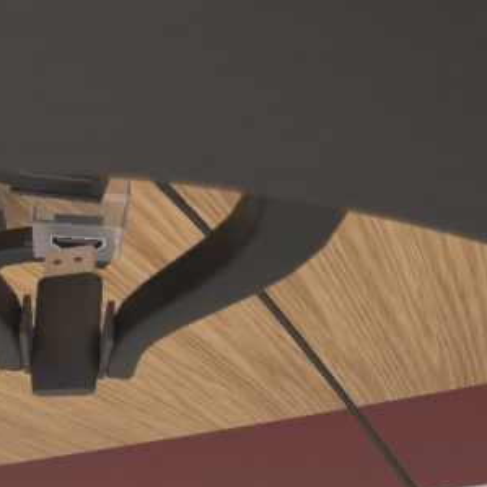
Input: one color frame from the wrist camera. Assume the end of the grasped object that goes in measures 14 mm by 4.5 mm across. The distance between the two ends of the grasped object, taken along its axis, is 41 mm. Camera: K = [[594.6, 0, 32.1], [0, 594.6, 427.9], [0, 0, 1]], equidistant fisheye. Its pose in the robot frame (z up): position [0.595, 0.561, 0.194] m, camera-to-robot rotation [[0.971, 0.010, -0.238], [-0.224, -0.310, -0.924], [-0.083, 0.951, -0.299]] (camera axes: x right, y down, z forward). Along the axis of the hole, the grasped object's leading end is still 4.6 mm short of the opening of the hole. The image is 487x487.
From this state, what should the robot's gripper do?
Tilt the grasped object's back end 9° toward the viewer, pivoting on its tip. Turn it 22° clockwise, as seen from its back end. Move the grasped object 1.6 mm to the right and 2.2 mm away from the viewer. Then slide it straight in.
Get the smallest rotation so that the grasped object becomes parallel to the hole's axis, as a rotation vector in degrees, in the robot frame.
[-9, 1, 0]
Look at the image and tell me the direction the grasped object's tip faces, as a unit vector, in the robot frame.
[0.01, 0.10, -1.00]
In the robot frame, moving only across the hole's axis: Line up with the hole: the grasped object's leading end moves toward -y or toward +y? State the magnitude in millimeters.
-y, 2.5 mm
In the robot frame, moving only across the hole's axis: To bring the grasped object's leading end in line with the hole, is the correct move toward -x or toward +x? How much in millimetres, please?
+x, 1.1 mm
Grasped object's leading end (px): [71, 251]
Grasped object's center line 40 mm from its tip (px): [63, 389]
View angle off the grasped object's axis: 61°
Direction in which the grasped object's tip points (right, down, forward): [0.07, -0.98, 0.20]
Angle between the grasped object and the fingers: 92°
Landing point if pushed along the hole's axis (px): [72, 238]
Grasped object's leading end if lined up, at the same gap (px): [76, 256]
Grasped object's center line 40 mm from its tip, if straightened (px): [62, 380]
